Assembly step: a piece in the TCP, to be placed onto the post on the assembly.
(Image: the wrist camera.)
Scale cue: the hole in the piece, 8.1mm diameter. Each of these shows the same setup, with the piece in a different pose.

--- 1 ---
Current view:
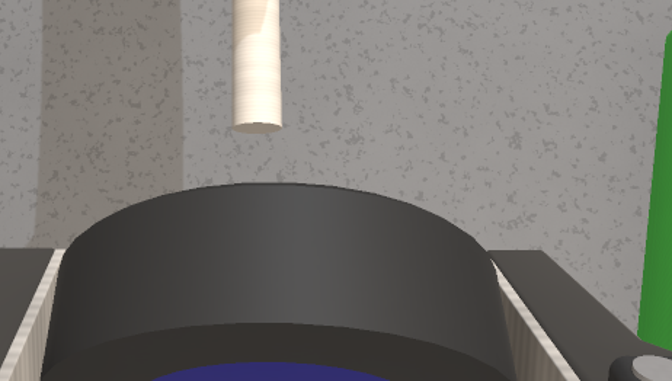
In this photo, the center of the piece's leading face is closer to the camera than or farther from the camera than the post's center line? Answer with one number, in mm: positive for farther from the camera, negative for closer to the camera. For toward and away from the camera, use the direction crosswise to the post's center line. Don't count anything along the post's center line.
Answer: -20.9
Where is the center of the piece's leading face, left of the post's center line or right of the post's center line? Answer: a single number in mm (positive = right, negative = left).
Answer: 2.0
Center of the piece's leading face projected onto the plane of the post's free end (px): (270, 91)
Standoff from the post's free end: 24.4 mm

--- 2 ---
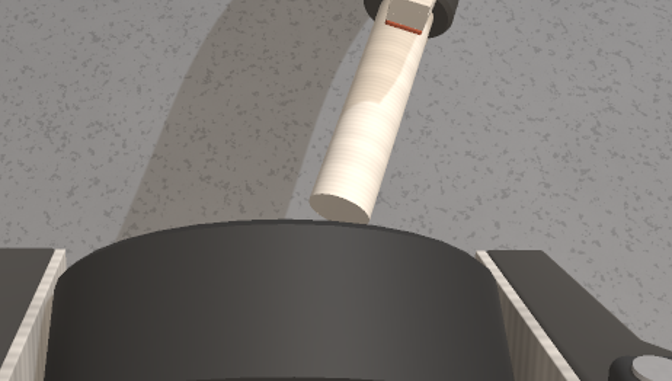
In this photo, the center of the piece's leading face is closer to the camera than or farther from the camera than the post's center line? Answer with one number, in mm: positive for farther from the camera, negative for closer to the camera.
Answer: 3.5
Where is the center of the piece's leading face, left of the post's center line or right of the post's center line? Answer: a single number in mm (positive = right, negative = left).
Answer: -4.0
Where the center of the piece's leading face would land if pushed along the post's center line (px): (303, 209)
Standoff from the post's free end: 11.7 mm

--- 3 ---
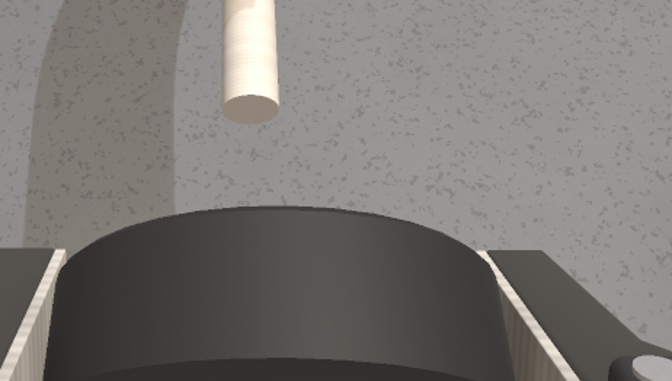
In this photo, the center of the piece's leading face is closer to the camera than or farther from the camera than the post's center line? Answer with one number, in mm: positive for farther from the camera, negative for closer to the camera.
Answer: 3.5
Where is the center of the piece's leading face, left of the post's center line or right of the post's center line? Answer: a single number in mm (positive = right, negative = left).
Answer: 2.2
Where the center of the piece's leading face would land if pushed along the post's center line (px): (267, 122)
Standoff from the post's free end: 23.3 mm

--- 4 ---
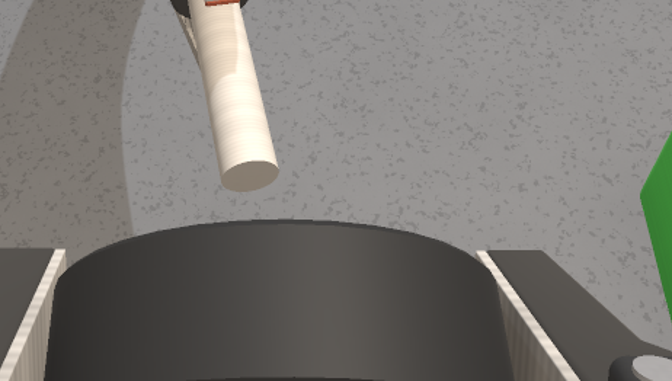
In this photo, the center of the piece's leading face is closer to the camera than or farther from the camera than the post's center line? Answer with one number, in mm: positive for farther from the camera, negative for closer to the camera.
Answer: 1.3
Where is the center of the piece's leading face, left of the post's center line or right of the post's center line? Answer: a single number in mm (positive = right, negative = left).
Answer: -0.3
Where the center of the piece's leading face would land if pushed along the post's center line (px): (248, 181)
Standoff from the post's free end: 15.6 mm
